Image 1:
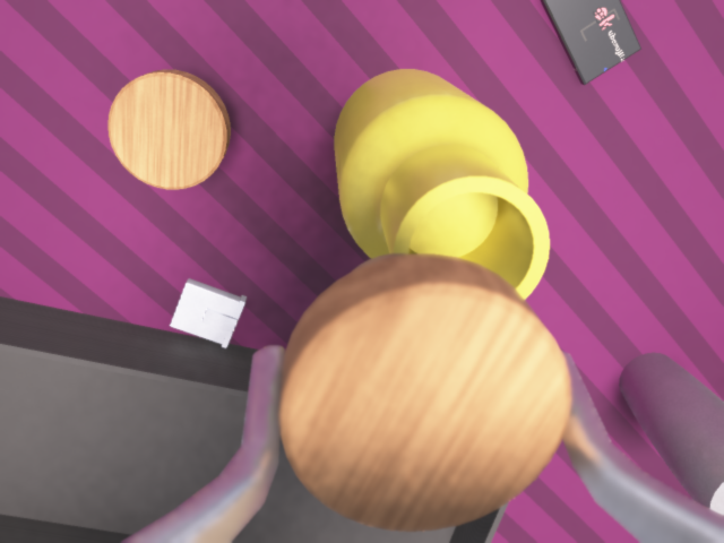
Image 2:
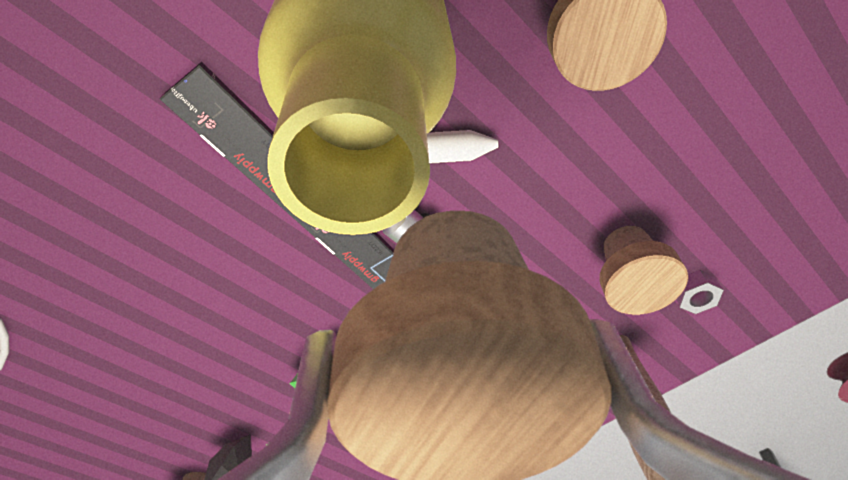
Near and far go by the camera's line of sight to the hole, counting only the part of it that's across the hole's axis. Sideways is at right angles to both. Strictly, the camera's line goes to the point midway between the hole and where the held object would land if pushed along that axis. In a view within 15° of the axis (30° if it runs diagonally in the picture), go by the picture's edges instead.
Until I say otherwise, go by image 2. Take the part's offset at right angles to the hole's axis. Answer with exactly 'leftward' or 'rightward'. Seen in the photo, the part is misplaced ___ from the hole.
rightward
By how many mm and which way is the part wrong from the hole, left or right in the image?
19 mm right
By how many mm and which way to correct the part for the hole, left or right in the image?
19 mm left
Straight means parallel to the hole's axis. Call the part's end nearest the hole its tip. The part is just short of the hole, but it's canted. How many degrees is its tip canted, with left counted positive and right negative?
-2°
